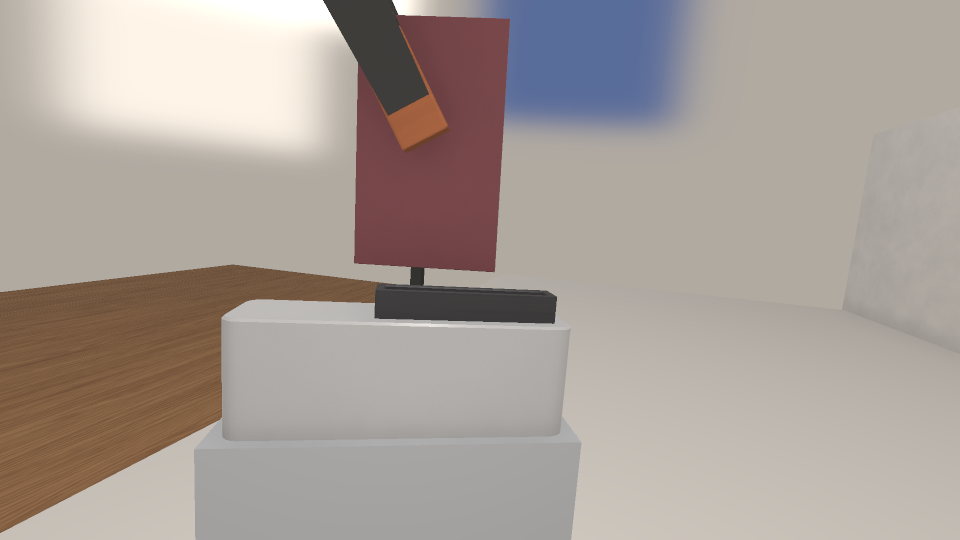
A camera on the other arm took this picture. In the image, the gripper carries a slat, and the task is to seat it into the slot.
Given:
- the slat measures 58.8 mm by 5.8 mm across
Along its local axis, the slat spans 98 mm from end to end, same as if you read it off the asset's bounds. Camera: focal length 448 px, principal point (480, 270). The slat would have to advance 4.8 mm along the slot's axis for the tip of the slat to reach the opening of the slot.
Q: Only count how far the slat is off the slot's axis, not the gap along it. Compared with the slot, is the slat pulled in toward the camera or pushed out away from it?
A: Pushed out
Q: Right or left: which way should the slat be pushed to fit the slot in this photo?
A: It should be pushed to the right.
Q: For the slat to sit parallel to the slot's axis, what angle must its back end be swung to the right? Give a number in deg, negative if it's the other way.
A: +1
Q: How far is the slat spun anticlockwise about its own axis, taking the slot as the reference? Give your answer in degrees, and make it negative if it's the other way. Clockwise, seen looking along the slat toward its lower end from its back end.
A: -13
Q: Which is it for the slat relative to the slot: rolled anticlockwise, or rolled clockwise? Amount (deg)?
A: clockwise, 13°
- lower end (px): (425, 267)
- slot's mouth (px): (467, 290)
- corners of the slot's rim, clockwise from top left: (385, 285), (541, 291), (547, 295), (384, 288)
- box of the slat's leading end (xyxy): [354, 262, 495, 272]
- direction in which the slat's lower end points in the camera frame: [-0.06, 0.99, 0.13]
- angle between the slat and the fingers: 29°
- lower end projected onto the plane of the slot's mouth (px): (424, 278)
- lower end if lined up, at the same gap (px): (468, 277)
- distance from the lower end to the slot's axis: 28.3 mm
